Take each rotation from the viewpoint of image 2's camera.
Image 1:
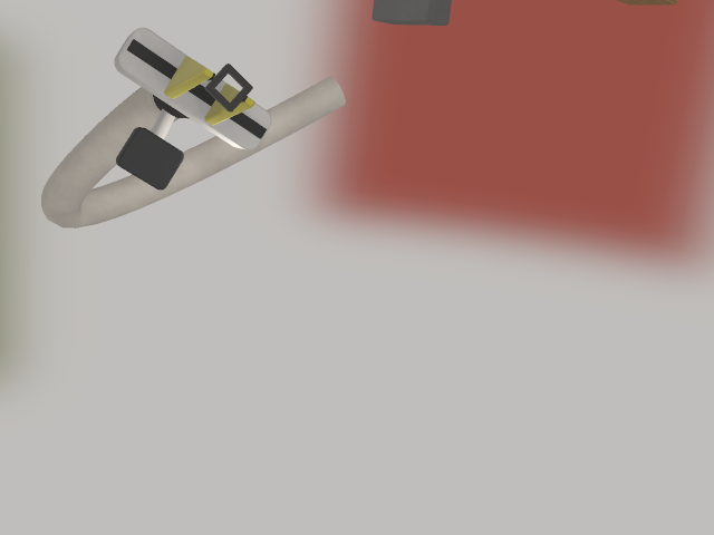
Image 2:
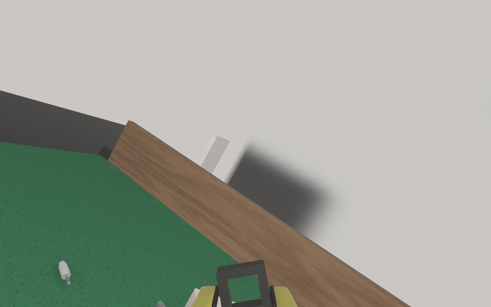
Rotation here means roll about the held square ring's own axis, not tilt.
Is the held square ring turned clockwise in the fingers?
No
